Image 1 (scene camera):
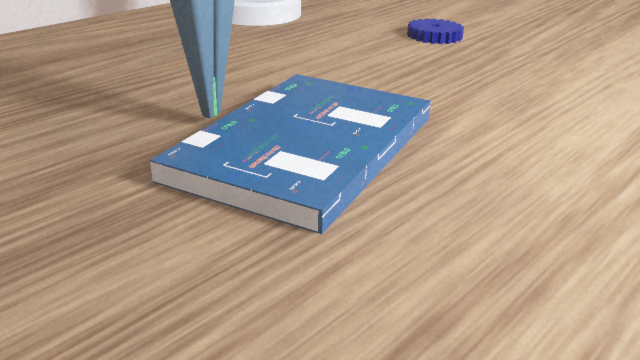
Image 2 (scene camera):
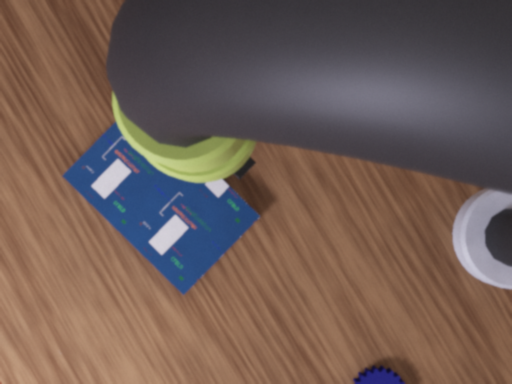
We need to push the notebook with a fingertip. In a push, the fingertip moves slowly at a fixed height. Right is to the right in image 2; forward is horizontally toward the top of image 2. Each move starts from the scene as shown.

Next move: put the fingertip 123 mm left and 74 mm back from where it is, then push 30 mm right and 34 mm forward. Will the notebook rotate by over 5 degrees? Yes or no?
Yes

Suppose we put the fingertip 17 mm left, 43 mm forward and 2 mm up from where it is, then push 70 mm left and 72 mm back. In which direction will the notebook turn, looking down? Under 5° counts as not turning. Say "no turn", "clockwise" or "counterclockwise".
counterclockwise

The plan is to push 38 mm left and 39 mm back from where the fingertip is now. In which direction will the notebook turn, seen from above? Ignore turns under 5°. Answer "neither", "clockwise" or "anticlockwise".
neither
